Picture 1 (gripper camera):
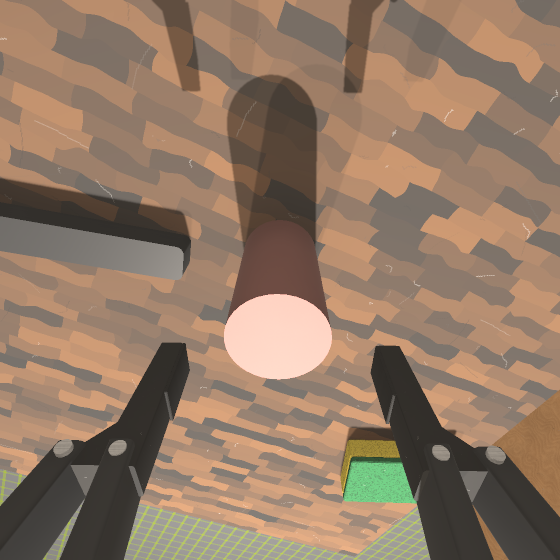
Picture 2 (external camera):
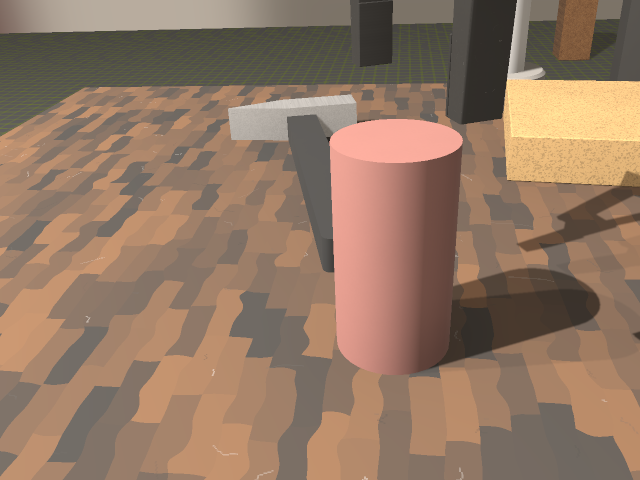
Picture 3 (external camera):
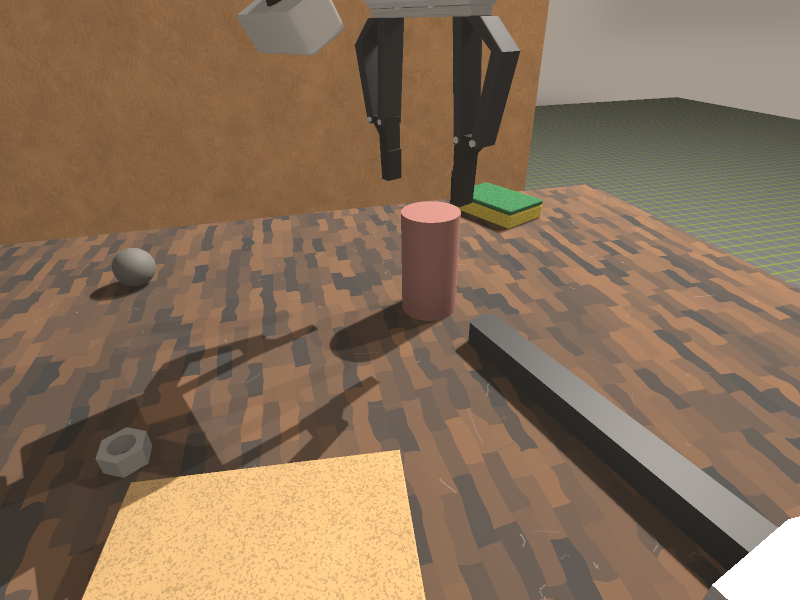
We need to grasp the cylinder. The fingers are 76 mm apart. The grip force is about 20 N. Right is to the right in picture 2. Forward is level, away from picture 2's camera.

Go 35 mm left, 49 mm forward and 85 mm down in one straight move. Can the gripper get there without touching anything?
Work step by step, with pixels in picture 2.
Path of the gripper's tip: [414, 85] to [327, 230]
Height above the table: 116 mm to 31 mm
After 25 mm, a finger hits the cylinder at [426, 161].
Answer: No
